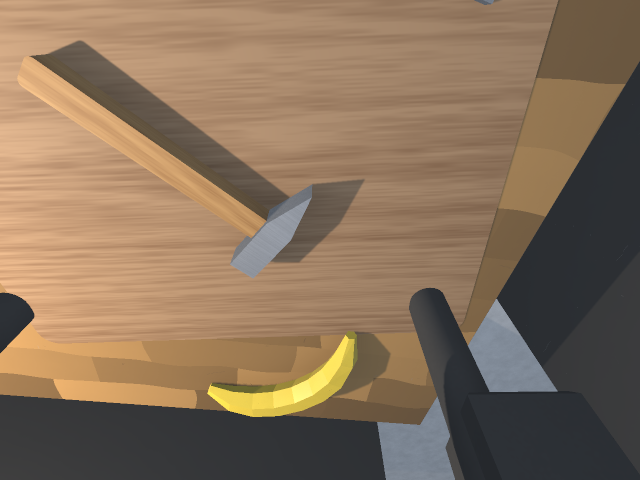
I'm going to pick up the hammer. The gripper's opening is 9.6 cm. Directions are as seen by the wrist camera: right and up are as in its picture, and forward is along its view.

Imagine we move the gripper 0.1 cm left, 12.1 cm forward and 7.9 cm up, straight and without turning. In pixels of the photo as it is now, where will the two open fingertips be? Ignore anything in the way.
(200, 140) and (354, 138)

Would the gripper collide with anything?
No.
